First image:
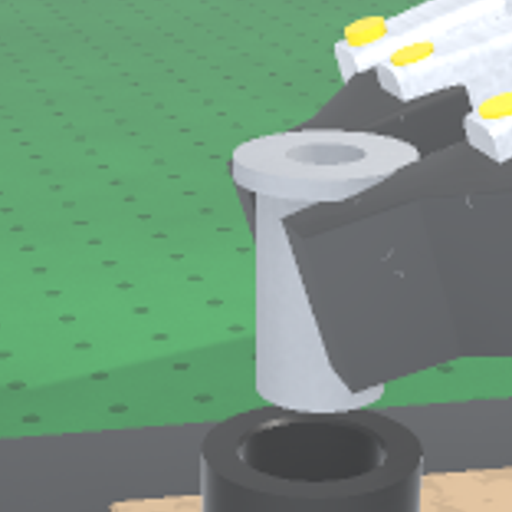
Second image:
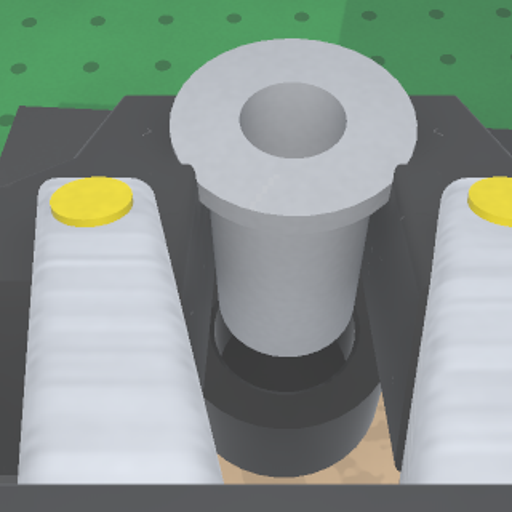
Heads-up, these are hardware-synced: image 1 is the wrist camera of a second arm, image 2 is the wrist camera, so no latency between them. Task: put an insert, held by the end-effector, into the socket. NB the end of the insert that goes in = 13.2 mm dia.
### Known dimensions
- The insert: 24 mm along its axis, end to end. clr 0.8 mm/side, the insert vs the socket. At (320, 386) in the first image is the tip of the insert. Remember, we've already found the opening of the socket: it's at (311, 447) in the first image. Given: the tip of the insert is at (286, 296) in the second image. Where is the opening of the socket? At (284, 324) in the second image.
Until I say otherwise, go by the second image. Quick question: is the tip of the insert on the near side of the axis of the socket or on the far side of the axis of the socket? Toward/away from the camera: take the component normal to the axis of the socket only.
Near side

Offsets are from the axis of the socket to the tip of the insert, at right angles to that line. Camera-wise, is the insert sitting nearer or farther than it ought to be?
nearer
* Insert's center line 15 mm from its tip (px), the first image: (323, 245)
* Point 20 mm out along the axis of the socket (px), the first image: (316, 263)
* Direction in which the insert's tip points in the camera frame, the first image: [0.02, 0.89, 0.45]
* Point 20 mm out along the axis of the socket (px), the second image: (289, 206)
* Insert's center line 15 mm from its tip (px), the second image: (290, 198)
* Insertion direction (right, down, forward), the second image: [0.00, 0.59, 0.81]
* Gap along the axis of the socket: 0.0068 m
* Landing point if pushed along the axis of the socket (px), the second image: (285, 331)
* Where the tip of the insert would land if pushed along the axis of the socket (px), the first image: (318, 446)

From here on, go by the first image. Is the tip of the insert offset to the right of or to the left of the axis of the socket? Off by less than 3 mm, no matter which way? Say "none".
none

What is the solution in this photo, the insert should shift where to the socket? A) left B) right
A
